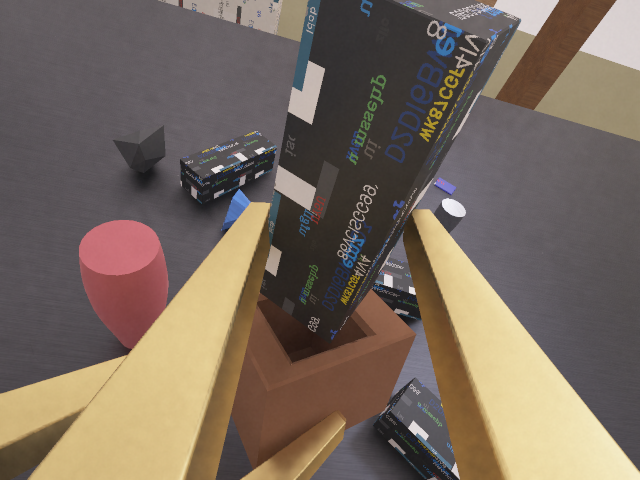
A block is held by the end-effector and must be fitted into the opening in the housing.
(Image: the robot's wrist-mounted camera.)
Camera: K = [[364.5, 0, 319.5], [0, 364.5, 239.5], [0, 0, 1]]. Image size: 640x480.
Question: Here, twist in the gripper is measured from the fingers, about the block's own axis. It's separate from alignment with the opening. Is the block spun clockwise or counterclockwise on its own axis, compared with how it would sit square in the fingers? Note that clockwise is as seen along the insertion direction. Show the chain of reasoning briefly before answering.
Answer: Across its tip, its midline runs from (283, 264) to (352, 313)
Square in the fingers, that would run from (274, 280) to (358, 295)
So it's rolled about 31° clockwise
So: clockwise

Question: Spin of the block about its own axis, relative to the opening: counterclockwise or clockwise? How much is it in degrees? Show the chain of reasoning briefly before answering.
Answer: Across its tip, its midline runs from (283, 264) to (352, 313)
Matched to the opening, that would run from (298, 256) to (337, 324)
So it's rolled about 29° counterclockwise
So: counterclockwise, 29°

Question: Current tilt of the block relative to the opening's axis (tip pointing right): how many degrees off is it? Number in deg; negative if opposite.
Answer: -6

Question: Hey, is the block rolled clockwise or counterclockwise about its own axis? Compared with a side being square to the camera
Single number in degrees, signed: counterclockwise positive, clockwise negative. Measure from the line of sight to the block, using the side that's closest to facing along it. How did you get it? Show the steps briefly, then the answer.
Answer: Across its tip, its midline runs from (283, 264) to (352, 313)
Square to the camera, that would run from (276, 272) to (357, 304)
So it's rolled about 17° clockwise
So: -17

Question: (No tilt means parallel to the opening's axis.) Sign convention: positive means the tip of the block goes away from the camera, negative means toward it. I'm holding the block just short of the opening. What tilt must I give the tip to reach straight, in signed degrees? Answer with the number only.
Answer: -14

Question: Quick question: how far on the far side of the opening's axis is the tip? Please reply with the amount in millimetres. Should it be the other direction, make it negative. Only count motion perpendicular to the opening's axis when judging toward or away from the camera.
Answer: 0.0

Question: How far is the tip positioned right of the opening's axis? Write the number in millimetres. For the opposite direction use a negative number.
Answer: 0.0

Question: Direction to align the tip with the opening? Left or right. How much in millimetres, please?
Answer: 0.0 mm
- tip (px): (316, 288)
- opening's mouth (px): (311, 314)
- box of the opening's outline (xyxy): [256, 281, 369, 358]
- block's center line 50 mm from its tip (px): (360, 172)
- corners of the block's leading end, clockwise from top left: (255, 290), (306, 243), (372, 286), (329, 344)
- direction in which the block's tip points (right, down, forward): [-0.23, 0.68, 0.70]

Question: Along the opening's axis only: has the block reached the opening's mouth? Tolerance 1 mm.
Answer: no
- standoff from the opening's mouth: 12.4 mm
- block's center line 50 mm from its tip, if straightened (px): (345, 148)
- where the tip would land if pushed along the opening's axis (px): (311, 314)
